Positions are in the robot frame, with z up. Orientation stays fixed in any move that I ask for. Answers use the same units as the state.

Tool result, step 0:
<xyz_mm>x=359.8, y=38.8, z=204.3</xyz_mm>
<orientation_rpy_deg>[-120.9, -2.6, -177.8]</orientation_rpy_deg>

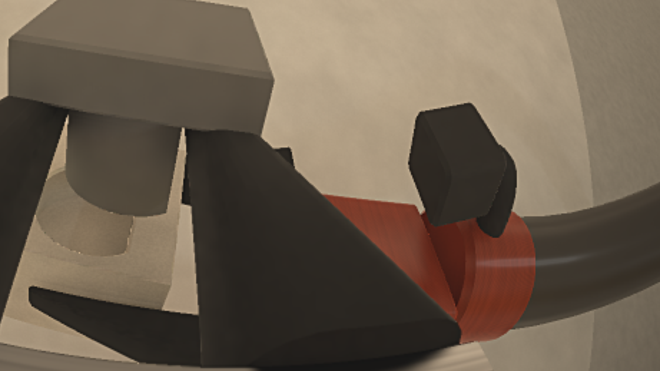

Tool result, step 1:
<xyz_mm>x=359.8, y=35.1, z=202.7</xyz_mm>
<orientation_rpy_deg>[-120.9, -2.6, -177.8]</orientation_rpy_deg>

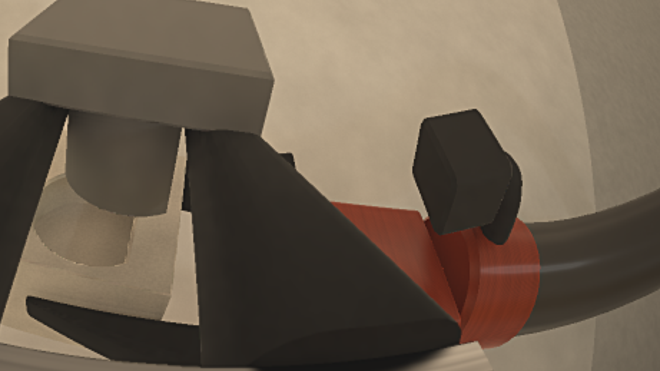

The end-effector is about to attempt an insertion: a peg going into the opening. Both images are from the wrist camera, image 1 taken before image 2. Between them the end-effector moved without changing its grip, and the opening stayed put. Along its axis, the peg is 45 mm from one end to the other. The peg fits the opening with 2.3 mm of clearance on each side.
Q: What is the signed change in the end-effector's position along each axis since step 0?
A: x=0.0, y=-3.7, z=-1.6
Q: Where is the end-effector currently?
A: x=359.8, y=35.1, z=202.7
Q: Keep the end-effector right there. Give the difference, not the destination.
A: x=0.0, y=0.0, z=0.0
